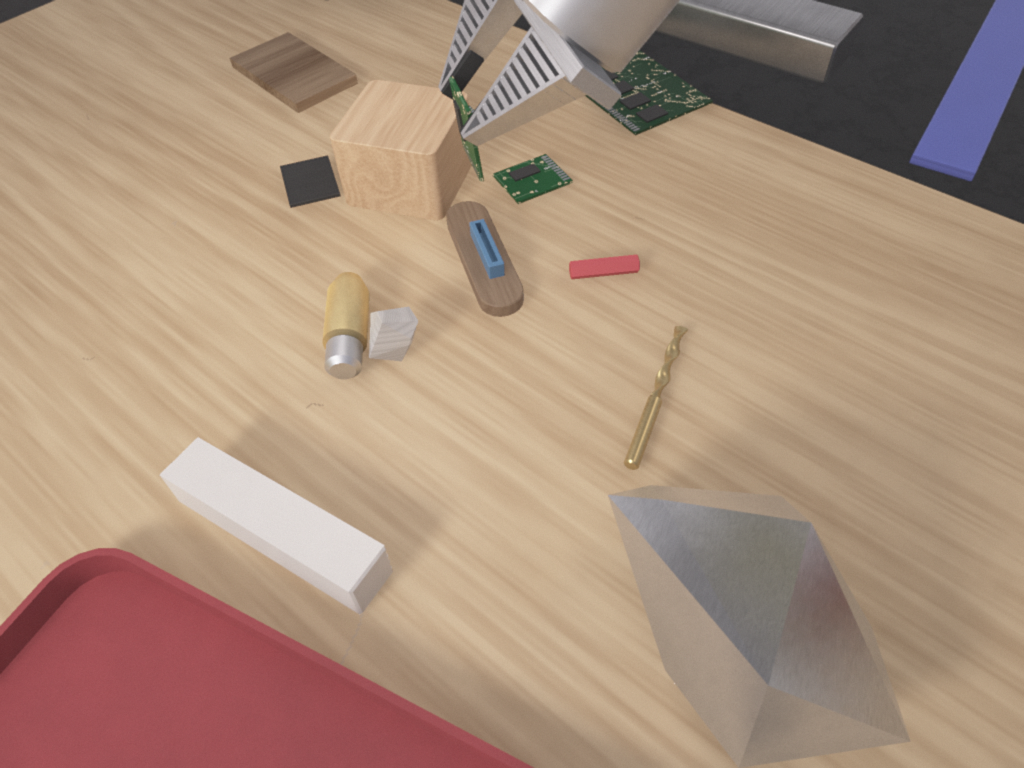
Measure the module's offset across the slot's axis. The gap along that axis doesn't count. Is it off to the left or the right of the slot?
left
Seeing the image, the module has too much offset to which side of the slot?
The left
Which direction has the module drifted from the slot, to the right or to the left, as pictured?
It has drifted to the left.
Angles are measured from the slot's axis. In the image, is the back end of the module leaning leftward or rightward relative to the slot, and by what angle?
Leftward, 5°
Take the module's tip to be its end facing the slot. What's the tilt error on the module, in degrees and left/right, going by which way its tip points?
5° right
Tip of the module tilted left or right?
Right
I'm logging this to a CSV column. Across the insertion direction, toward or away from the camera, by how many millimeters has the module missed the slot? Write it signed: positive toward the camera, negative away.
-5.1
